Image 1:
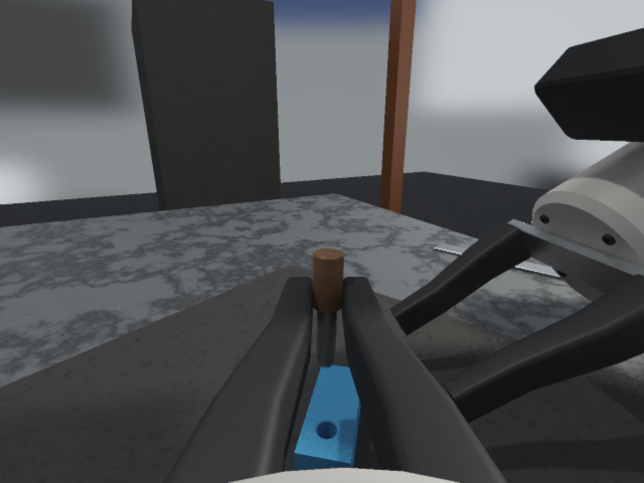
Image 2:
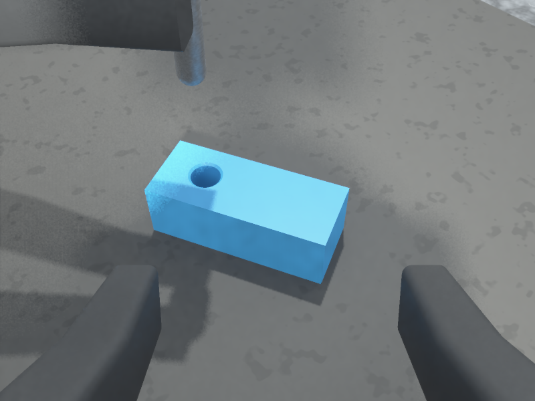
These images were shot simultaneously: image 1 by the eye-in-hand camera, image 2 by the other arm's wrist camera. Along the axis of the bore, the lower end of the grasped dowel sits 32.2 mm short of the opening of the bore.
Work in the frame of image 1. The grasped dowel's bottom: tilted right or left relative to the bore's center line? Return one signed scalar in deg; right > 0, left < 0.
-1
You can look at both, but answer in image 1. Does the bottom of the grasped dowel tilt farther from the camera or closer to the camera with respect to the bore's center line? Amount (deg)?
1 deg closer
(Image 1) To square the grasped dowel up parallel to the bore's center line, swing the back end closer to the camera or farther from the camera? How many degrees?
1 deg closer
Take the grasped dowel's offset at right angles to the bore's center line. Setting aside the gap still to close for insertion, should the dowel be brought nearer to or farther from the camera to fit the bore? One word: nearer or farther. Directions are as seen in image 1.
farther
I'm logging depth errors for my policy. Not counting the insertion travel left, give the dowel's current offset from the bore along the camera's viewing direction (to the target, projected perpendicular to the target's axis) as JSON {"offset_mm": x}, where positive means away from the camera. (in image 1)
{"offset_mm": -0.7}
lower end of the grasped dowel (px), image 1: (325, 365)
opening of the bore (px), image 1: (326, 428)
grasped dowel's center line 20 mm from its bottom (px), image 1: (326, 319)
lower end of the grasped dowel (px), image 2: (192, 82)
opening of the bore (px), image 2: (205, 174)
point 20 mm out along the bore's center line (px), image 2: (199, 122)
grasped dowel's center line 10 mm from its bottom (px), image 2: (188, 48)
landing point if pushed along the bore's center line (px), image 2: (203, 173)
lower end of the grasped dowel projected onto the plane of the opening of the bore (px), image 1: (325, 430)
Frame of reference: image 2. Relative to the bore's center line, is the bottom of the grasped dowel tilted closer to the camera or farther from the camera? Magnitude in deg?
1 deg farther
